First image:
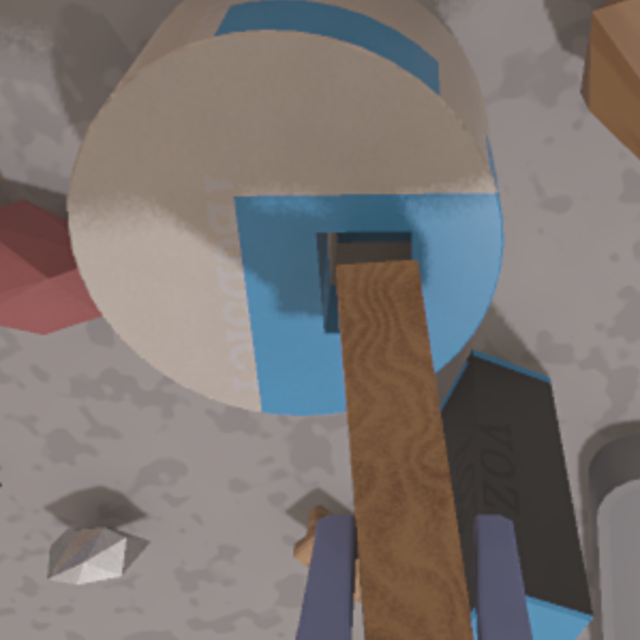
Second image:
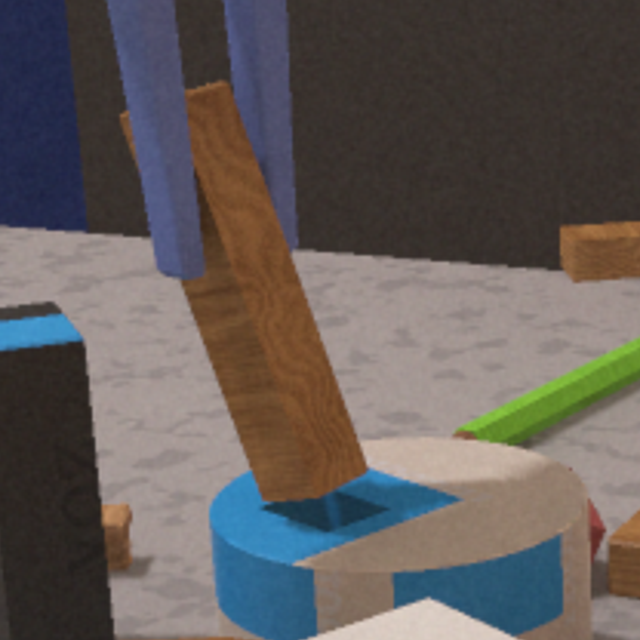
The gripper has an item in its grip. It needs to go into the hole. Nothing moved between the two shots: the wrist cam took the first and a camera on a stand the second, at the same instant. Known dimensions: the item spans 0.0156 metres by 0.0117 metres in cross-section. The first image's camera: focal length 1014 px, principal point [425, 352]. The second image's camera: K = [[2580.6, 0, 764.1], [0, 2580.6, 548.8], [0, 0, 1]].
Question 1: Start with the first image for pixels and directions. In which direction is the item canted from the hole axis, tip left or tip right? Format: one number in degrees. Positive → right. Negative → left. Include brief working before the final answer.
Tip at [377, 295]
50 mm back along its center line: [412, 609]
If it were straight, that would be at [360, 533]
The difference has a component of 60.4 px right
At about 8.8 px/mm, that's 60.4 / 8.8 = 6.9 mm
Its tail end leans asin(6.9 / 50) = 8° that way, so its tip points left
Final answer: -8
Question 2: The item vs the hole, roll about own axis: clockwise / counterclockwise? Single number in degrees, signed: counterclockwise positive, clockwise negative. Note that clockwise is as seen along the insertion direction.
-1
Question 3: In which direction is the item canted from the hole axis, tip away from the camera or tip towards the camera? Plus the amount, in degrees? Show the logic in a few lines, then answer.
If it were straight, the item would be seen about 31° from end-on
It's seen about 49° from end-on
Its tail end leans 49 - 31 = 18° away from the camera, so its tip points towards the camera
Final answer: 18° towards
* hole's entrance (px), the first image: [366, 284]
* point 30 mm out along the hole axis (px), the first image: [356, 402]
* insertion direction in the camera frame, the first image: [0.00, -0.57, 0.82]
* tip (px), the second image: [316, 488]
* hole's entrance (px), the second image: [324, 508]
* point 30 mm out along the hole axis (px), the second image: [312, 339]
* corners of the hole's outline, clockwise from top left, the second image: [257, 507], [320, 485], [391, 509], [327, 532]
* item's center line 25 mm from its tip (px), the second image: [265, 349]
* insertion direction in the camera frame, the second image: [0.00, 0.93, 0.37]
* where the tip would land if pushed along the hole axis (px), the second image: [318, 512]
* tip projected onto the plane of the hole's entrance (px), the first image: [378, 280]
